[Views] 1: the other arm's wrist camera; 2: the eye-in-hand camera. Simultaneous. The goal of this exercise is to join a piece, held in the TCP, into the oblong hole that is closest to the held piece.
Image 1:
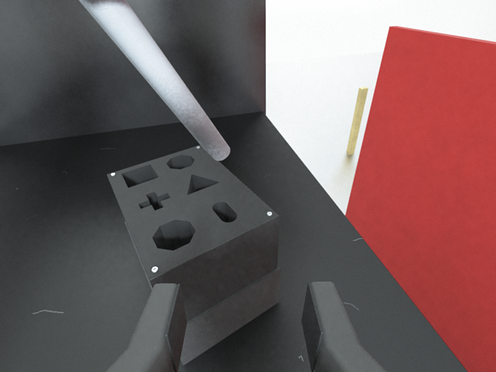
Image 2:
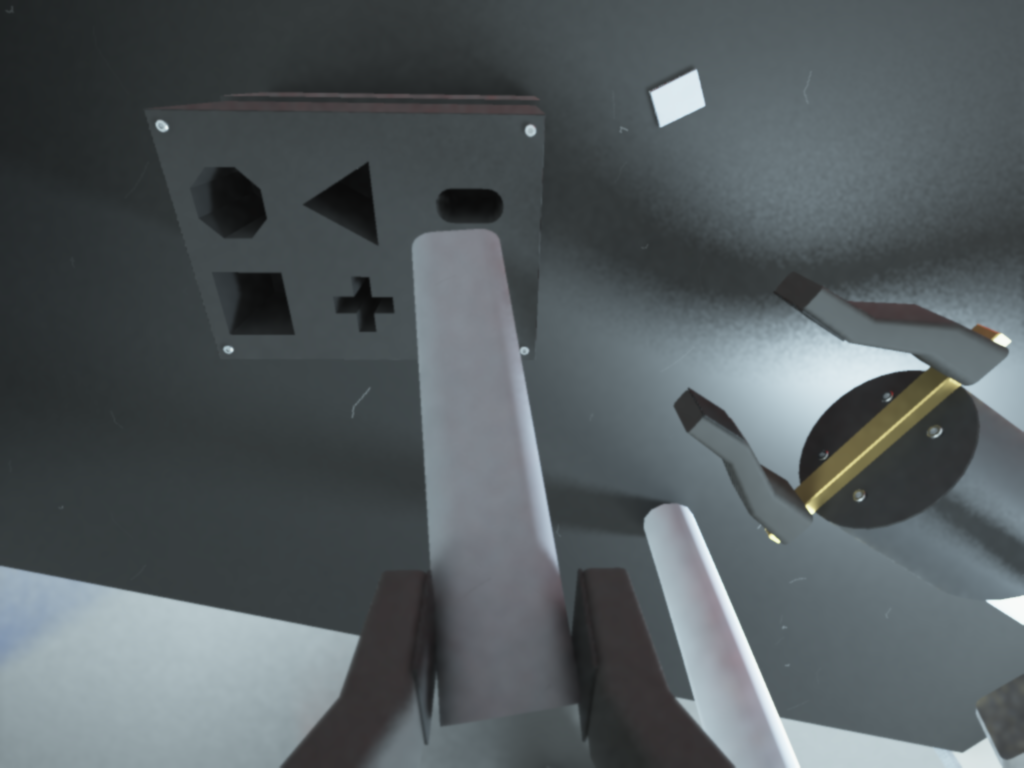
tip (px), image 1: (216, 147)
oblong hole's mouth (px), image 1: (224, 211)
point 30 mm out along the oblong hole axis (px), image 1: (220, 181)
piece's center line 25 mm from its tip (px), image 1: (197, 123)
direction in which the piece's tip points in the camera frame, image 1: [0.36, 0.47, 0.81]
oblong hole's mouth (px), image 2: (469, 206)
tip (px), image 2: (456, 247)
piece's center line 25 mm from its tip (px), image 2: (464, 310)
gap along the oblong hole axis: 58 mm
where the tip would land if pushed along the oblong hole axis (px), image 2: (467, 206)
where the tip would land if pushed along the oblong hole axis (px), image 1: (224, 211)

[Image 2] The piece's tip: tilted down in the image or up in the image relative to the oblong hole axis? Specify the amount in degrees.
28 degrees up

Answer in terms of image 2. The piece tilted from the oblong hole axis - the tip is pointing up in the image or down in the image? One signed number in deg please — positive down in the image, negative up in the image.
-28

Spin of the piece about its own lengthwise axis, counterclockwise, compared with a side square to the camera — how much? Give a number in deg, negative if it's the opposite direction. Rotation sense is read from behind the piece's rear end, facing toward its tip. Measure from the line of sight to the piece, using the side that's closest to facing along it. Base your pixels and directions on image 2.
-2

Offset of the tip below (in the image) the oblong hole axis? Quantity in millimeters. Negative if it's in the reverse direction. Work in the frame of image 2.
0

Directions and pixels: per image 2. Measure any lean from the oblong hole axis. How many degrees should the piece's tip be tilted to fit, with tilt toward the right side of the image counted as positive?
7°

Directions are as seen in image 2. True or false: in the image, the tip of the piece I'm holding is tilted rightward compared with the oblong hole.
False
